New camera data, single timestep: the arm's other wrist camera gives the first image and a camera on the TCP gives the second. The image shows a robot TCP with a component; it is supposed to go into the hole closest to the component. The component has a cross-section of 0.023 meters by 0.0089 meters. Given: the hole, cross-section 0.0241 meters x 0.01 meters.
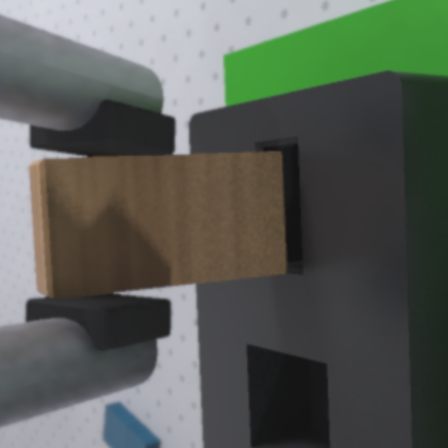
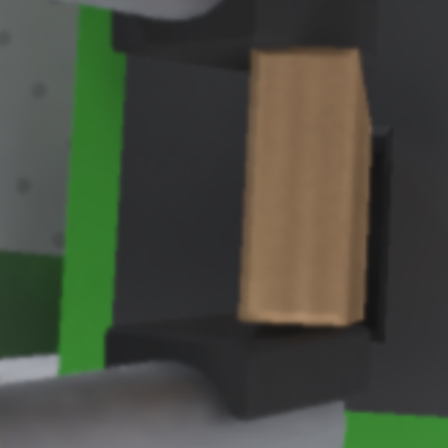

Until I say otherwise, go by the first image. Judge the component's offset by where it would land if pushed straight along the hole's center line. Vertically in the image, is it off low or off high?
Low
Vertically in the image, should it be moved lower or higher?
Higher
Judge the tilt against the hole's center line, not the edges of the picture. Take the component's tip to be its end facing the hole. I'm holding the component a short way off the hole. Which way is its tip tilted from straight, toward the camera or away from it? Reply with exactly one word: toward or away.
toward
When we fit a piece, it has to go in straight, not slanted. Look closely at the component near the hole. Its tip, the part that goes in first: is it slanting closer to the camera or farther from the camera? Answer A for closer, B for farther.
A
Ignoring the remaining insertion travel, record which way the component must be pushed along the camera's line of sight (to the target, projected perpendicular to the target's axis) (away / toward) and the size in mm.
Away, 1 mm
